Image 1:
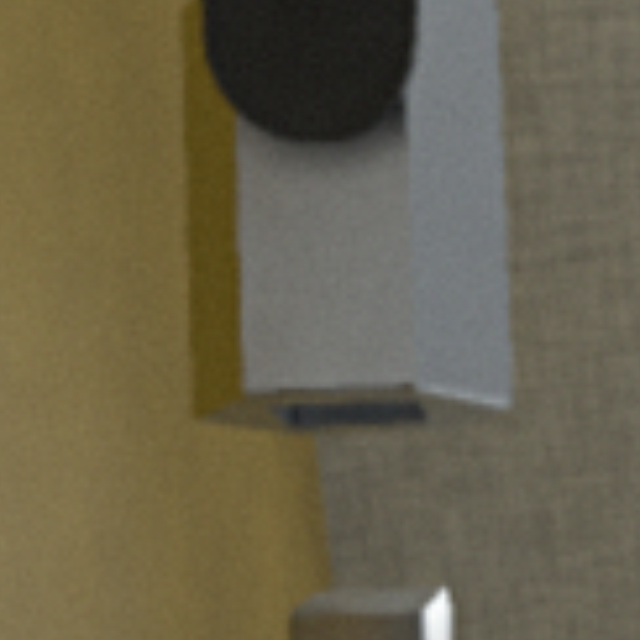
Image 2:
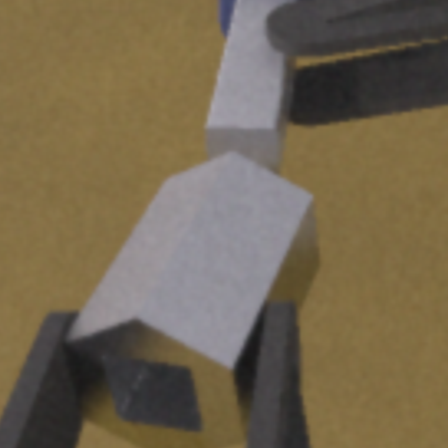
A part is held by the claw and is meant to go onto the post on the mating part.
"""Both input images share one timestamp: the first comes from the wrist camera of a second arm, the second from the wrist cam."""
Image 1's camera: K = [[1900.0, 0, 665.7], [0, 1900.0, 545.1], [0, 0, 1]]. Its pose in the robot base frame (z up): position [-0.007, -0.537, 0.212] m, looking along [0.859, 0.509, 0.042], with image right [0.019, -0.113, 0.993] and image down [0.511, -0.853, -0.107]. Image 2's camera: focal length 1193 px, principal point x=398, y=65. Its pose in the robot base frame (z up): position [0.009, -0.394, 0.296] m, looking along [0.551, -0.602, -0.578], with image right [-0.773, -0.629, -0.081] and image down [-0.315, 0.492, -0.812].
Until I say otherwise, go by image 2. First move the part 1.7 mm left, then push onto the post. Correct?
No. Swing the part's back end 13° right and 3° to the near side, pivoting on its leading end. Twist it 4° clockwise, as seen from its back end. Then make that move, and push it straight on.
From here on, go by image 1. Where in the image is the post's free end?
x=369, y=601
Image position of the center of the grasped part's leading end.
x=352, y=414
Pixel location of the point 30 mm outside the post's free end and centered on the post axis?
x=341, y=162
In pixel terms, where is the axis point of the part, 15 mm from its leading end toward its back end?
x=345, y=196
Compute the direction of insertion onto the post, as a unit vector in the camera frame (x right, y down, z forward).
[0.04, 0.99, 0.15]
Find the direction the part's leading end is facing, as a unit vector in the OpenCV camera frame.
[0.05, 1.00, -0.08]
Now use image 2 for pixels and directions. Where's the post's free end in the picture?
x=242, y=157
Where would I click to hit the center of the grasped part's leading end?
x=244, y=220
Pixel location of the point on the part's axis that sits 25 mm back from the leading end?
x=166, y=369
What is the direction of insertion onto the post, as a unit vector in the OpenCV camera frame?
[0.00, -0.53, 0.85]
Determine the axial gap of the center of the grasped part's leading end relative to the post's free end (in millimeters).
13.2 mm
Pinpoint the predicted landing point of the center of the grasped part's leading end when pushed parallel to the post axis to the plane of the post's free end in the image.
x=255, y=156
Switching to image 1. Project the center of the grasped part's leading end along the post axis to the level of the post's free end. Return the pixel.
x=365, y=605
